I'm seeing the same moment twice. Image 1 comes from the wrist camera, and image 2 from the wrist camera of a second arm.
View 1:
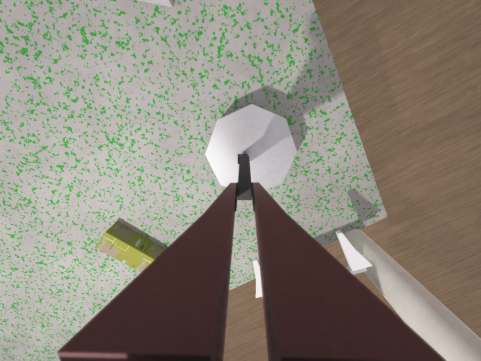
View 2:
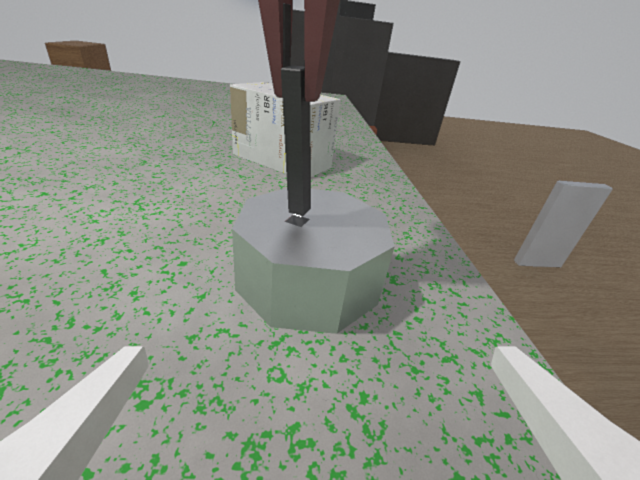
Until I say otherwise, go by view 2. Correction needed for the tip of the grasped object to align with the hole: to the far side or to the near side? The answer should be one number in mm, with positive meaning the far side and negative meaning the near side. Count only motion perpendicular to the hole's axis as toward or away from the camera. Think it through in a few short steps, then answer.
View 2: tip at (299, 211), hole at (297, 220)
View 1: tip at (244, 160), hole at (242, 158)
Let g be the gap along the axis, d the offset away from view 2's camera, and s the offset to the right in view 2
s ≈ 1.2 mm
In view 2 it looks 5.8 mm out along the axis: 0.87 g + 0.5 d = 5.8
In view 1 it looks 1.9 mm out along the axis: 0.23 g - 0.95 d - 0.2 s = 1.9
Solving: g = 7.0 mm, d = -0.6 mm
=> 0.6
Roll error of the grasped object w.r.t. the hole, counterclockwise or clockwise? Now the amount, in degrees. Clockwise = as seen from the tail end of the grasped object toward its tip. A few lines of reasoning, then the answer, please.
Across its tip, its midline runs from (293, 209) to (306, 212)
Matched to the hole, that would run from (293, 209) to (306, 212)
So it's rolled about 0°
=> 0 degrees
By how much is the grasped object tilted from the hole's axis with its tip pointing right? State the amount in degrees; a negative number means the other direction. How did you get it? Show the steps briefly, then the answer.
Tip at (299, 211)
50 mm back along its center line: (297, 131)
If it were straight, that would be at (306, 130)
The difference has a component of 8.7 px left
At about 1.84 px/mm, that's 8.7 / 1.84 = 4.7 mm
Its tail end leans asin(4.7 / 50) = 5° that way, so its tip points right
=> 5
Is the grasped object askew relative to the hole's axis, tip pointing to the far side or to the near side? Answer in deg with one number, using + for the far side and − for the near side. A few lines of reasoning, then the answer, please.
Tip at (299, 211)
50 mm back along its center line: (297, 131)
If it were straight, that would be at (306, 130)
The difference has a component of 1.2 px to the near side
At about 0.5 px/mm, that's 1.2 / 0.5 = 2.4 mm
Its tail end leans asin(2.4 / 50) = 3° that way, so its tip points to the far side
=> 3
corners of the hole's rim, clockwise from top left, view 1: (237, 153), (248, 153), (248, 163), (237, 164)
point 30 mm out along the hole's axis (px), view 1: (244, 165)
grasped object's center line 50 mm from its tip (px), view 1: (244, 177)
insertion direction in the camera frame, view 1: [-0.04, -0.32, 0.95]
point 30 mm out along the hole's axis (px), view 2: (300, 176)
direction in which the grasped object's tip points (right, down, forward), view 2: [-0.01, 0.81, 0.59]
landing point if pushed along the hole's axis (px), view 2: (299, 220)
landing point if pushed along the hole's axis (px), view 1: (244, 158)
